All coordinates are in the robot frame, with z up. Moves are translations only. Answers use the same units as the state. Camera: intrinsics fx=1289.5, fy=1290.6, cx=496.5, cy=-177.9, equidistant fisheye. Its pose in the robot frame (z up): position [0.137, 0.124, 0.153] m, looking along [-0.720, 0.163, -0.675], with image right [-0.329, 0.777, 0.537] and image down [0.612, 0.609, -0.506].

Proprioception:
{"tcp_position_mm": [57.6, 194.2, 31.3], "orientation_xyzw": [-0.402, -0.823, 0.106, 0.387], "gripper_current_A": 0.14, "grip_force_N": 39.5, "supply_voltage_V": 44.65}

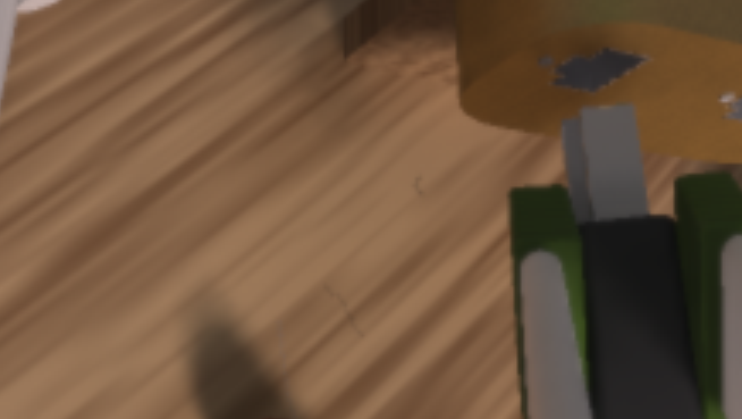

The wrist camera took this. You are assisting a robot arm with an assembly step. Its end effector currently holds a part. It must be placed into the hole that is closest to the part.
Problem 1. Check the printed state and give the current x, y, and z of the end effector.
[57.6, 194.2, 31.3]
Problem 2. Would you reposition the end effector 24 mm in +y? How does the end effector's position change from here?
[0.0, 24.0, 0.0]
